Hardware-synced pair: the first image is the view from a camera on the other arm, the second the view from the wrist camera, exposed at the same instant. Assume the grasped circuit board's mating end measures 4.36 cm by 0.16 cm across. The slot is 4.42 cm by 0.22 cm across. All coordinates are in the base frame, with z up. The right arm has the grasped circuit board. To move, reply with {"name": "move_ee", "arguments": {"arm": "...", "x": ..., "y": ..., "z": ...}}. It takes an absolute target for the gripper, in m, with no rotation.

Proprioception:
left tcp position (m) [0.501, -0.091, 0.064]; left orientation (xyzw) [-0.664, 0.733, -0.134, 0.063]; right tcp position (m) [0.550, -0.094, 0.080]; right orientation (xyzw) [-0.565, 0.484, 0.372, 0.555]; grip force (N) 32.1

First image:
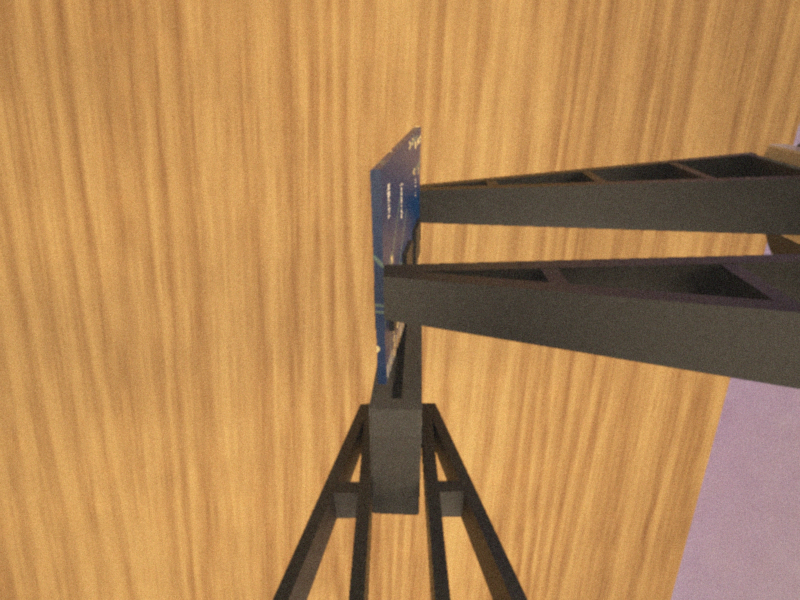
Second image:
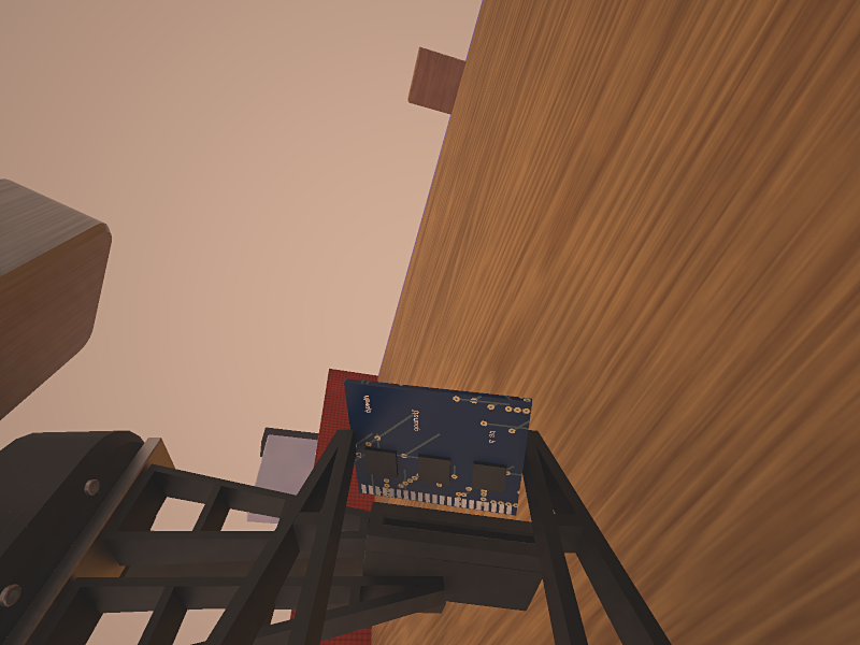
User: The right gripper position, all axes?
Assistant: [0.550, -0.094, 0.080]

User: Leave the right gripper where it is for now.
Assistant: {"name": "move_ee", "arguments": {"arm": "right", "x": 0.550, "y": -0.094, "z": 0.080}}

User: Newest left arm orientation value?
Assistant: [-0.664, 0.733, -0.134, 0.063]
